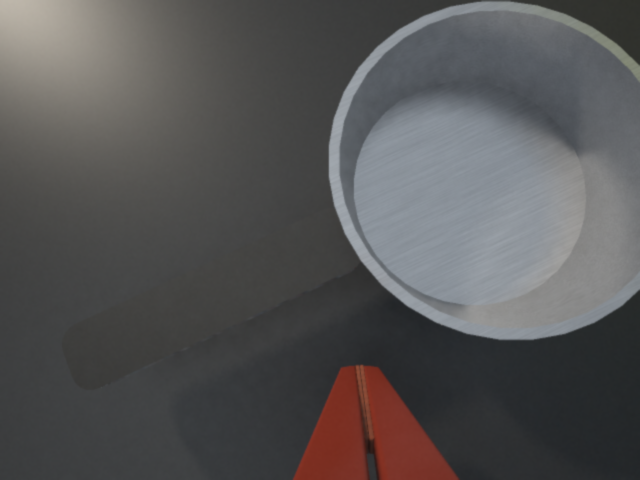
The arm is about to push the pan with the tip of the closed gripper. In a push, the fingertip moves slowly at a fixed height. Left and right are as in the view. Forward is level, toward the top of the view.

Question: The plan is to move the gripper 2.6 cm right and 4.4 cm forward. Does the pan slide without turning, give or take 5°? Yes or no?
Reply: Yes

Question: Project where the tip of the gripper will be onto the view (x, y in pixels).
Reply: (432, 240)
